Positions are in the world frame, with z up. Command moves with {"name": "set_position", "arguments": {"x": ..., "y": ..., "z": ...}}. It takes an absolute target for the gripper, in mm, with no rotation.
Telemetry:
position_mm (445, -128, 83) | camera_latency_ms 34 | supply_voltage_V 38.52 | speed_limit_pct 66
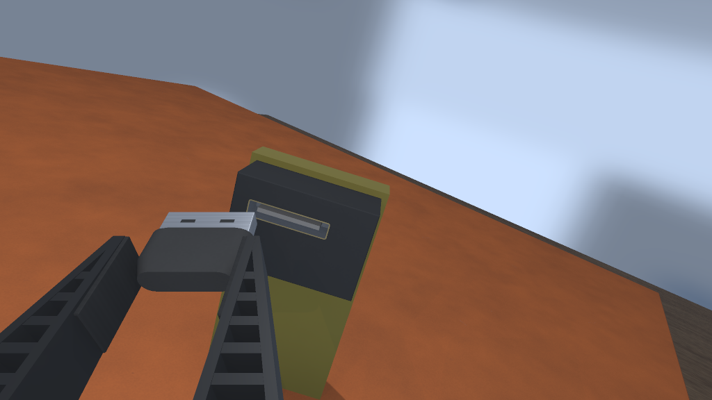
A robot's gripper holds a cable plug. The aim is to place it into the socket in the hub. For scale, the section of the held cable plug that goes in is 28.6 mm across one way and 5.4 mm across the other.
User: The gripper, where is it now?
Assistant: (445, -128, 83)

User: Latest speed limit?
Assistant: 66%
